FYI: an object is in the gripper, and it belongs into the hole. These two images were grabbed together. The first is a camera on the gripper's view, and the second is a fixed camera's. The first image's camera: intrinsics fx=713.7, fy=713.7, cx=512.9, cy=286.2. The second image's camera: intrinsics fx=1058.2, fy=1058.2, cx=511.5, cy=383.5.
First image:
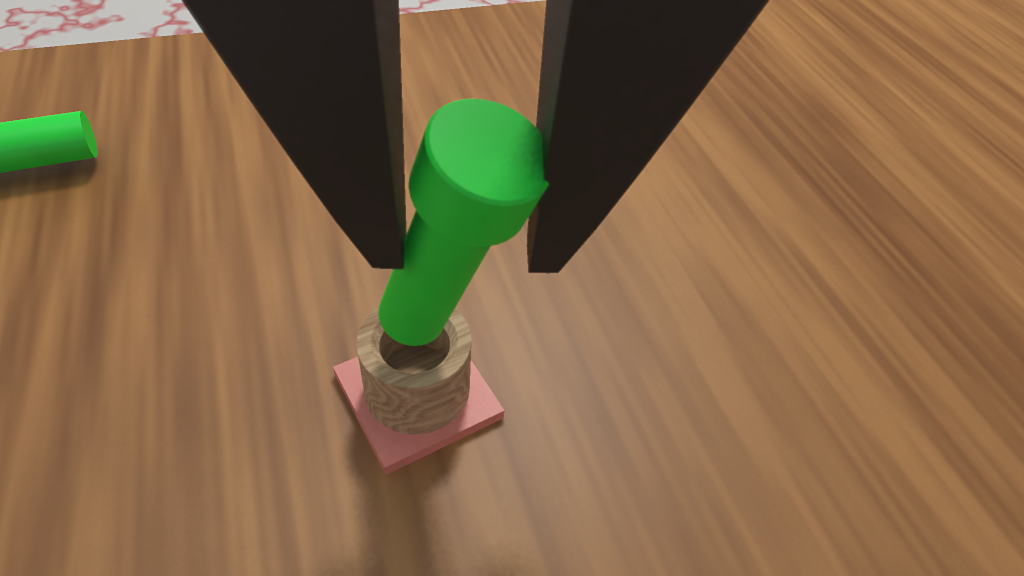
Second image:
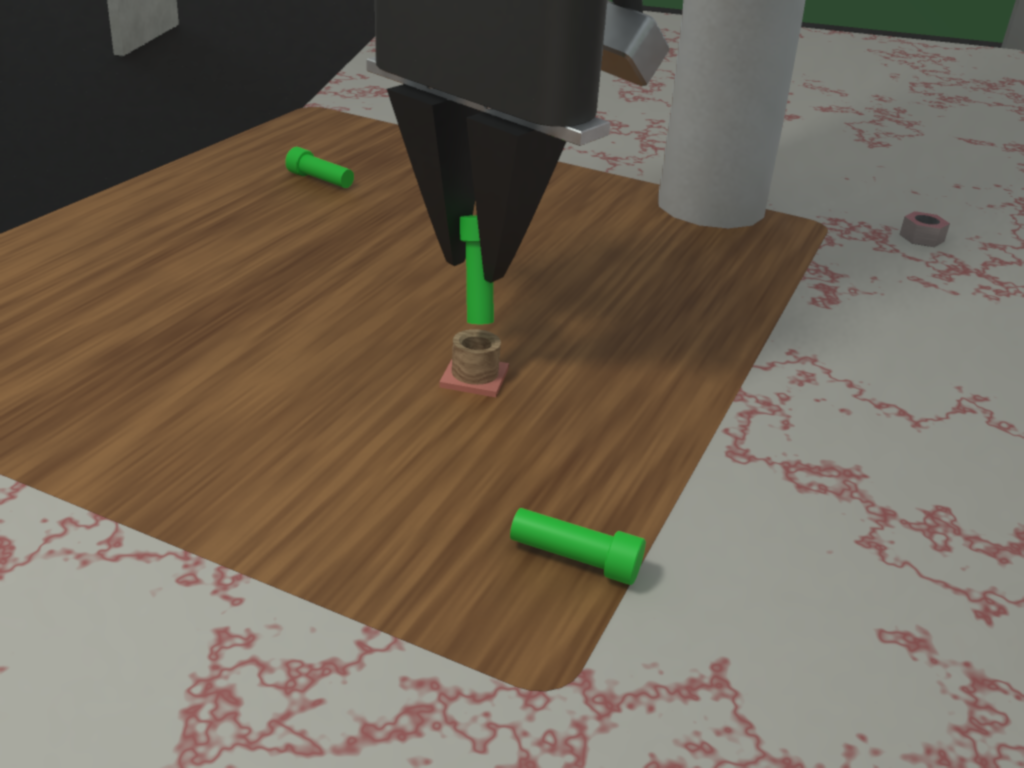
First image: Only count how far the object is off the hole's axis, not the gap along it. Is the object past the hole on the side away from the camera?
No
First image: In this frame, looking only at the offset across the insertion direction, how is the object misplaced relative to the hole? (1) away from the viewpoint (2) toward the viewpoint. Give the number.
2
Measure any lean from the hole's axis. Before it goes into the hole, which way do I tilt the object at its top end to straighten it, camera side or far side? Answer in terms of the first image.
Far side
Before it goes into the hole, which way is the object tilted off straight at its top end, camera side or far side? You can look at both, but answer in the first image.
Camera side
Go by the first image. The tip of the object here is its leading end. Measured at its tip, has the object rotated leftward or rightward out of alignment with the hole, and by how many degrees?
Leftward, 14°
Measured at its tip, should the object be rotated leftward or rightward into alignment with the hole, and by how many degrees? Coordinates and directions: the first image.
Rightward, 14°
